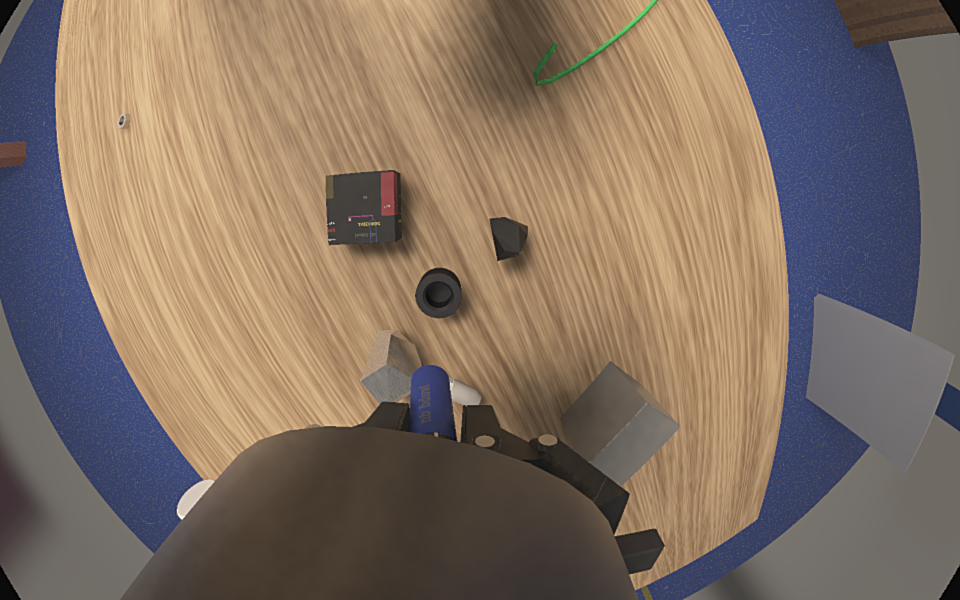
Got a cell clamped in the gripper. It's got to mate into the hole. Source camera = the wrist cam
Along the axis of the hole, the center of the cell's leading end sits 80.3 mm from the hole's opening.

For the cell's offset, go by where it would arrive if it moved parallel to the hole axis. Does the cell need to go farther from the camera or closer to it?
Closer to the camera, by 9.8 mm.
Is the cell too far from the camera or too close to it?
Too far from the camera, by 9.8 mm.
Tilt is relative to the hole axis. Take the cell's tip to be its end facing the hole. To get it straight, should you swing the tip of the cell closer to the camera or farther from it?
farther
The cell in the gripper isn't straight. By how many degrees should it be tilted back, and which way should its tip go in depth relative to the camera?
3°, tip away from the camera
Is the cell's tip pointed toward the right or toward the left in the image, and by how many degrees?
Toward the left, 5°
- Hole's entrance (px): (438, 296)
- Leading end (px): (430, 380)
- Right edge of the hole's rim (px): (451, 298)
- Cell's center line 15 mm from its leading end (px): (431, 405)
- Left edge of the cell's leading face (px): (411, 378)
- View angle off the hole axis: 16°
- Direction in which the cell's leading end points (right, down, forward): [-0.14, -0.35, 0.93]
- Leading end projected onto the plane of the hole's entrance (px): (439, 312)
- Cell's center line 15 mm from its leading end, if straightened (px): (427, 402)
